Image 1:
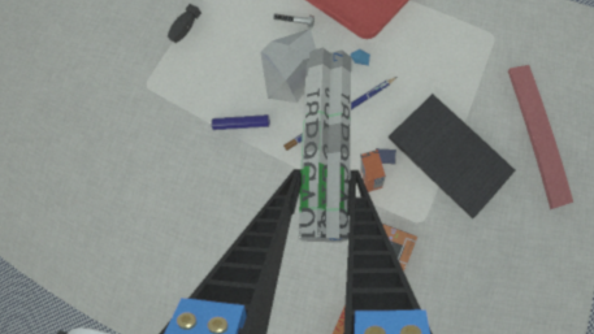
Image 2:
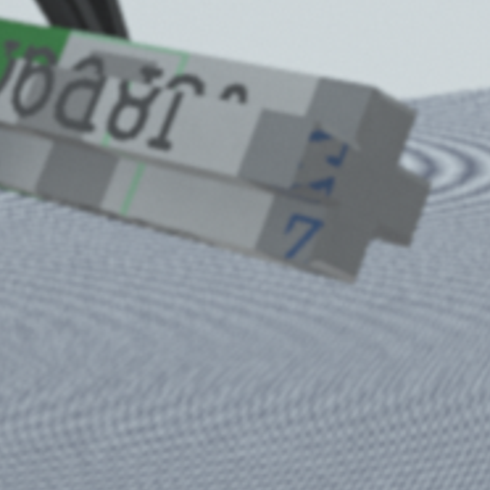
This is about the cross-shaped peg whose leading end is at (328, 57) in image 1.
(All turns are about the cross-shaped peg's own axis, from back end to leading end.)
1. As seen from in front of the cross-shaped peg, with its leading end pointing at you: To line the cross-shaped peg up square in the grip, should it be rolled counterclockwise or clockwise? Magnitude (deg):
counterclockwise, 29.9°

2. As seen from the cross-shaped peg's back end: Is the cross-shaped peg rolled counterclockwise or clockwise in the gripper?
counterclockwise

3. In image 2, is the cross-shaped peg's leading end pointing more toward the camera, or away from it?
toward
